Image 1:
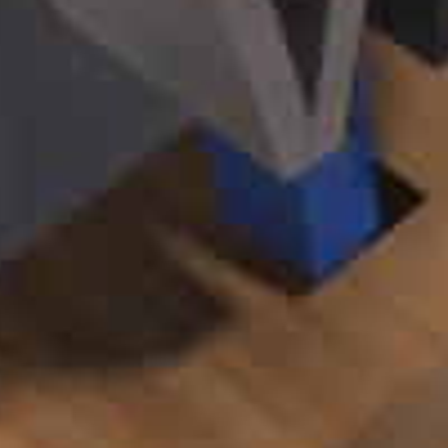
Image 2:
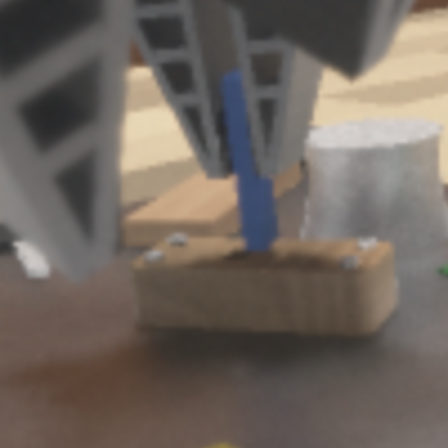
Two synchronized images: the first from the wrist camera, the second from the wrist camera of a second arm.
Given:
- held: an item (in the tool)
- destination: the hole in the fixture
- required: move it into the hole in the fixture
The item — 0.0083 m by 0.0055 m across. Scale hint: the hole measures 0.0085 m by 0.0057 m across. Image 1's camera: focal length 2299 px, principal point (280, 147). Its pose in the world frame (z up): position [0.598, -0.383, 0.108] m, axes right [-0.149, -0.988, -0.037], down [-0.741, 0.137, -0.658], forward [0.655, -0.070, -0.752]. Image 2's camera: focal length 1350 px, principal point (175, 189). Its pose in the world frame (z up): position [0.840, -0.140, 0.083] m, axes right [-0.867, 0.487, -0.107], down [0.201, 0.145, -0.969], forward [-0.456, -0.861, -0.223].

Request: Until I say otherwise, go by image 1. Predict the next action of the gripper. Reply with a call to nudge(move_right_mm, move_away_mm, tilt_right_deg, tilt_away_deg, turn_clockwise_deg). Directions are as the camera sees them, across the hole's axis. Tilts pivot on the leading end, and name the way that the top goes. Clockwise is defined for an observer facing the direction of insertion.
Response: nudge(3.2, 4.5, 4, -4, 0)
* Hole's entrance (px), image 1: (350, 187)
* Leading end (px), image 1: (298, 220)
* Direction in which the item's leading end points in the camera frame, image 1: [0.11, 0.70, 0.70]
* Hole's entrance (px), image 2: (239, 254)
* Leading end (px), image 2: (262, 243)
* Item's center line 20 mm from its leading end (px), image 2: (251, 160)
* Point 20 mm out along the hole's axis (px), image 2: (230, 169)
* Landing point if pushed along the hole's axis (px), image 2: (263, 253)
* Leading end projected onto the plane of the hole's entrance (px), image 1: (299, 245)
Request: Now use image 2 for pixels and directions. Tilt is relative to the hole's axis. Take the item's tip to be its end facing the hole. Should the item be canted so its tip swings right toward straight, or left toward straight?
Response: Left
